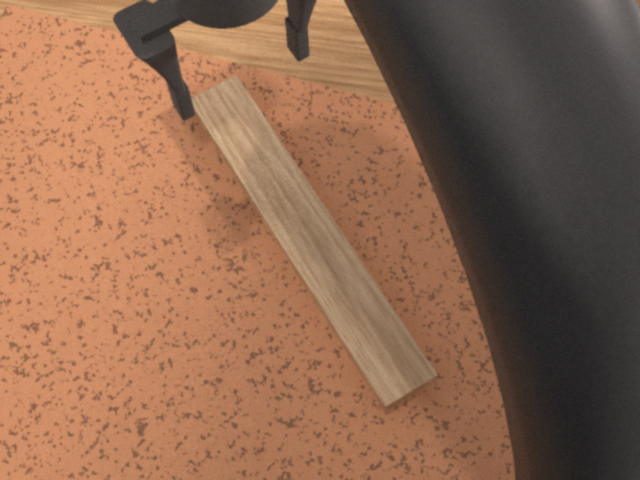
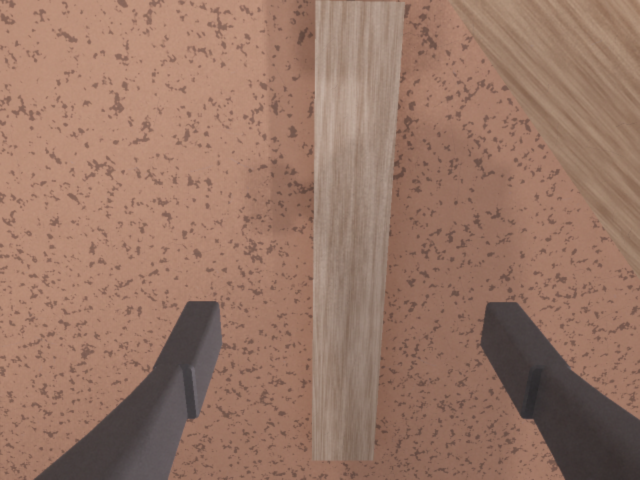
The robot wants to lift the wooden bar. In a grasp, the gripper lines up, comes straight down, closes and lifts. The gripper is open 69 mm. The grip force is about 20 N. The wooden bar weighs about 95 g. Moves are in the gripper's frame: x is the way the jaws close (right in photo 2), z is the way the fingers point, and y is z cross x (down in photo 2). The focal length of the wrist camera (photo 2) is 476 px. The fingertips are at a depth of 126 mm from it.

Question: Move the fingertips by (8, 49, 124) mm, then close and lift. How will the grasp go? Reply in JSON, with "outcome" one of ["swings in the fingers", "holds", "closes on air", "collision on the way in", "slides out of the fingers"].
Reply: {"outcome": "closes on air"}

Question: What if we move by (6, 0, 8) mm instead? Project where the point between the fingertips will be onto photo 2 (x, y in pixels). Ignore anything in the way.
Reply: (370, 309)

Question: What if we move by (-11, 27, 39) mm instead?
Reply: (311, 333)
